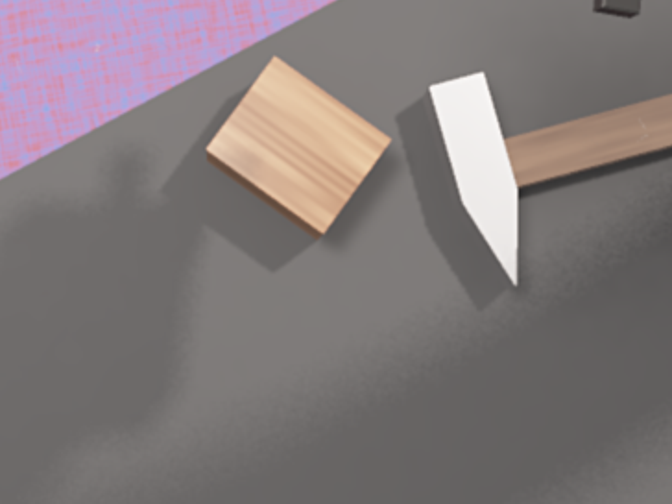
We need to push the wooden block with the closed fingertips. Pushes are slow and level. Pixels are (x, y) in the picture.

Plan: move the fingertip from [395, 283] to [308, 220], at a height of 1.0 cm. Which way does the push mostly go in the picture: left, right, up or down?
left

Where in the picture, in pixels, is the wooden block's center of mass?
[296, 150]

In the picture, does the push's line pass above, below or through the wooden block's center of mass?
Below it

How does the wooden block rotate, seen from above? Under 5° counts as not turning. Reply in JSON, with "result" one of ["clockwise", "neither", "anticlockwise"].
{"result": "clockwise"}
